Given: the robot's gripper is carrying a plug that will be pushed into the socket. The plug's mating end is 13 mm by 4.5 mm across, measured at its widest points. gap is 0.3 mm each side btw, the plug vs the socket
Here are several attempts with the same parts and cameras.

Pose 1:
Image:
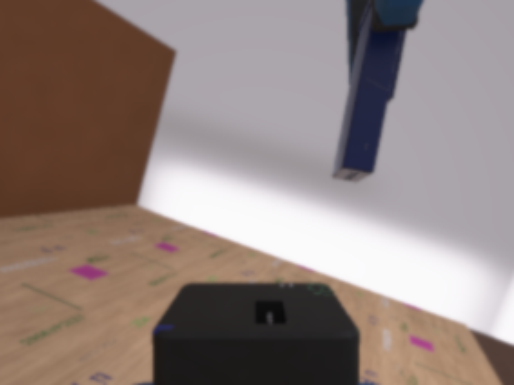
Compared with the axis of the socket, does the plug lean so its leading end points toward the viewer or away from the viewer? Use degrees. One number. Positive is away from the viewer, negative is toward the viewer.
-7
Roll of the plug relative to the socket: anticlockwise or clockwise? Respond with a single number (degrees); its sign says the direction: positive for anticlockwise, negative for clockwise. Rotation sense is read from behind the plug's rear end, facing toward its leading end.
-3
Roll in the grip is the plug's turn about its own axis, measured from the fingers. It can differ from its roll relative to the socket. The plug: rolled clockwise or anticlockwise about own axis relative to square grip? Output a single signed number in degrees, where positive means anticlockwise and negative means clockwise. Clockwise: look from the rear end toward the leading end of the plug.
2
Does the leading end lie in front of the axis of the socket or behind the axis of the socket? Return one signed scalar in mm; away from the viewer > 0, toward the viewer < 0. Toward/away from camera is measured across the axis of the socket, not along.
-5
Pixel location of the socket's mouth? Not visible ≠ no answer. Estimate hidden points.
(270, 311)
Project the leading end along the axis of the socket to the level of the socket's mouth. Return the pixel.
(347, 324)
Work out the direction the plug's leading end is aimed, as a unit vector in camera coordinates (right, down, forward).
[-0.19, 0.98, 0.00]
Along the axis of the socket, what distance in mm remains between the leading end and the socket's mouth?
23 mm

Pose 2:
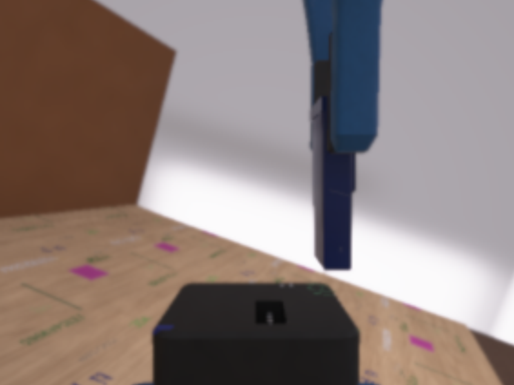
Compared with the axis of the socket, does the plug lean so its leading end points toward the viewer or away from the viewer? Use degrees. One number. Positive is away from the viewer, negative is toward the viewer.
0
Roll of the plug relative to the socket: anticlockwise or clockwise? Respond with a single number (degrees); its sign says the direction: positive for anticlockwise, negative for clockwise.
0
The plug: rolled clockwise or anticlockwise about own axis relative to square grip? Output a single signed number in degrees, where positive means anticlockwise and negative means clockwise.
0
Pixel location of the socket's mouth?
(270, 311)
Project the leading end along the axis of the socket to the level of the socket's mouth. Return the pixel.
(330, 312)
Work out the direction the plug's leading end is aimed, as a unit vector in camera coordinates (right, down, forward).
[0.02, 0.99, 0.10]
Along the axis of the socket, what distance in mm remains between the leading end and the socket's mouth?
8 mm

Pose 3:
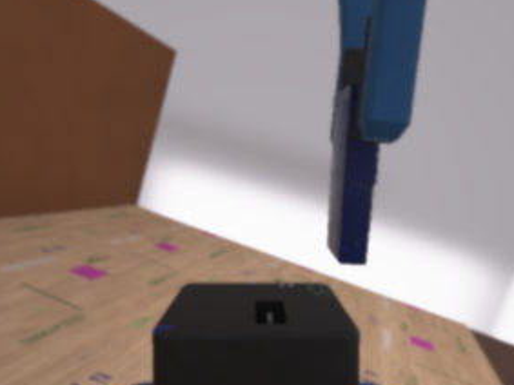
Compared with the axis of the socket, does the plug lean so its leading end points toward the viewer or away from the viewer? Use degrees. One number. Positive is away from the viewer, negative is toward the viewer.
3
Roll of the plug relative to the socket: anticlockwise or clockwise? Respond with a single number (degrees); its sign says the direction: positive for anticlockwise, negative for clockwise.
0
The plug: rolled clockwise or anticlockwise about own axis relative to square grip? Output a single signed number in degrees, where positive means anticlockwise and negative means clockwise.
0
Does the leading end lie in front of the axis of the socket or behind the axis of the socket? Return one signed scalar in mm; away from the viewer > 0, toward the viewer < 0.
0
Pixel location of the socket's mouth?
(270, 311)
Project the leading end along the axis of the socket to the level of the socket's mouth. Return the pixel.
(343, 314)
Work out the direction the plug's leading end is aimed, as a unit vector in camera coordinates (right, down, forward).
[-0.04, 0.99, 0.15]
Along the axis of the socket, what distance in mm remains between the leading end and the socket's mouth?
10 mm

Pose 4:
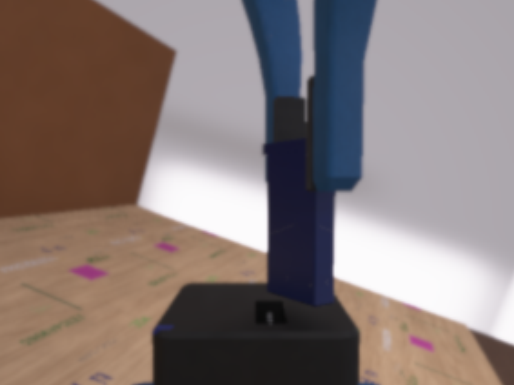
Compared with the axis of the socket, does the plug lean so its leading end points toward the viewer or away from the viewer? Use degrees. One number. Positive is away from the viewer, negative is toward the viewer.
-2
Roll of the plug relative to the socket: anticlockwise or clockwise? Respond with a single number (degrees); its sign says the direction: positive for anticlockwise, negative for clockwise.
35
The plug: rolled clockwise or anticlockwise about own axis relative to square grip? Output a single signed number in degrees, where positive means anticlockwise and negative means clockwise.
18
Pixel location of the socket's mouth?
(270, 311)
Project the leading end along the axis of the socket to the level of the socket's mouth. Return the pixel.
(298, 311)
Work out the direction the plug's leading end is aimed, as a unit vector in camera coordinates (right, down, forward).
[0.00, 1.00, 0.07]
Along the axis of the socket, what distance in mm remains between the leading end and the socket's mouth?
2 mm

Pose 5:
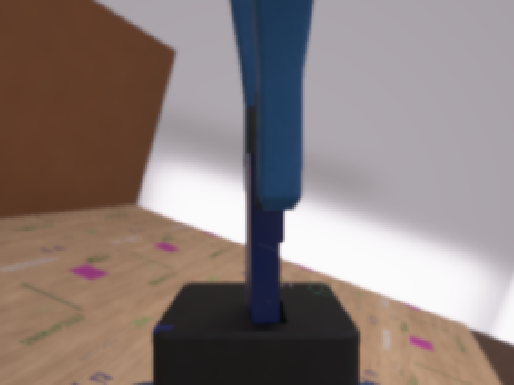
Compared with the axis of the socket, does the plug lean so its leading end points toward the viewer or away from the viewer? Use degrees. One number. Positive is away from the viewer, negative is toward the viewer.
1
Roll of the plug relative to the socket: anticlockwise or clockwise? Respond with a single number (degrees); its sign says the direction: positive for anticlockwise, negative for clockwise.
6
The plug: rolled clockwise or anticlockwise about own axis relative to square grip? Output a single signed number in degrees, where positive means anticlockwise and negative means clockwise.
0
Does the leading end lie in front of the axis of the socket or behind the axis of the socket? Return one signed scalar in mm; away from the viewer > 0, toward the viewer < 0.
-1
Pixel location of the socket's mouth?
(270, 311)
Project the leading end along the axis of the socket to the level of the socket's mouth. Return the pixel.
(261, 313)
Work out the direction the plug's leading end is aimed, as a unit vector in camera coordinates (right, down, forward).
[0.00, 0.99, 0.11]
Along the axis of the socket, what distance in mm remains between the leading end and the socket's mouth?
0 mm

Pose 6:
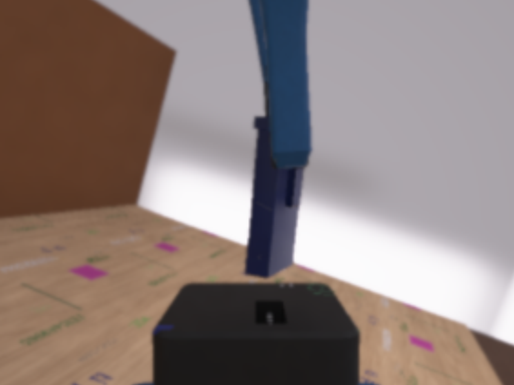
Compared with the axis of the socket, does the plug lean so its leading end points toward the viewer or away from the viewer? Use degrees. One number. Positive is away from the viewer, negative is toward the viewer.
3
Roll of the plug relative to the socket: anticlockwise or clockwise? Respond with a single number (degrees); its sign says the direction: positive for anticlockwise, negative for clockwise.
-24
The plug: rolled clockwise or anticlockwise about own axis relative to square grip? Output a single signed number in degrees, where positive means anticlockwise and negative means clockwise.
-24
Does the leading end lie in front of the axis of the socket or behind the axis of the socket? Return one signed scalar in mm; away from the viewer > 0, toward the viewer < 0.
5
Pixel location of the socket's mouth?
(270, 311)
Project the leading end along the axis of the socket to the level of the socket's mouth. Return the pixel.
(270, 303)
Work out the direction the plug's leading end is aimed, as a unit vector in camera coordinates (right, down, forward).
[-0.09, 0.98, 0.15]
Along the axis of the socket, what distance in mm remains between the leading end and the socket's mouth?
6 mm

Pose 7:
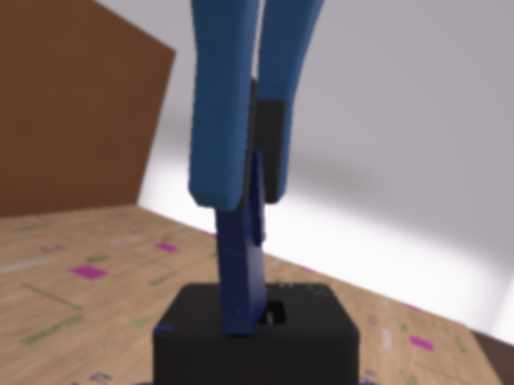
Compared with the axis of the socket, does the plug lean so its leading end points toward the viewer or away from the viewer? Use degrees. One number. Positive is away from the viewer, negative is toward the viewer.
2
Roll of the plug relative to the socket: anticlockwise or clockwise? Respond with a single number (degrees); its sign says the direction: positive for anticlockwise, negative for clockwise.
-11
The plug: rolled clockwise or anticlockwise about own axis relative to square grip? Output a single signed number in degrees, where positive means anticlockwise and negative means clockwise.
6
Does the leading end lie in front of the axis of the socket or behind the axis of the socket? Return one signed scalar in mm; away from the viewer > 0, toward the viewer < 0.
-6
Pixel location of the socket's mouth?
(270, 311)
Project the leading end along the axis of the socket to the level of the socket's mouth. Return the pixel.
(246, 322)
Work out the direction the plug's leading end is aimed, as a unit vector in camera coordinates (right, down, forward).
[0.06, 0.99, 0.14]
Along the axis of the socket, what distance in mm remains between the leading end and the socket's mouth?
1 mm

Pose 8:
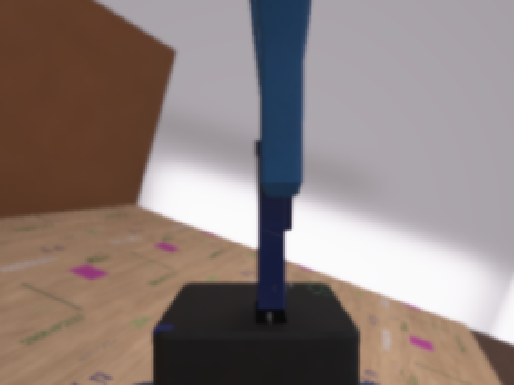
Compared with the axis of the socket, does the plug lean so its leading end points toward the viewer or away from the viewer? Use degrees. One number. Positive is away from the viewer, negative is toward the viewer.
0
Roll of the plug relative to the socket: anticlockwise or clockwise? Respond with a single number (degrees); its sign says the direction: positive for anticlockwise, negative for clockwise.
0
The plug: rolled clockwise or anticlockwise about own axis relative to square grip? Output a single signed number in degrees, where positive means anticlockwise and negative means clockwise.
0
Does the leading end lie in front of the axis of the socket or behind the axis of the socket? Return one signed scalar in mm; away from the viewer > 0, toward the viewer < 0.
0
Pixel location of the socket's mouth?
(270, 311)
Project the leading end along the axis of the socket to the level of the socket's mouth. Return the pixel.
(270, 311)
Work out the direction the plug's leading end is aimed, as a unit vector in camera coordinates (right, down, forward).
[0.00, 0.99, 0.10]
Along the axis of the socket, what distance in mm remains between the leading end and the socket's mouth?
2 mm
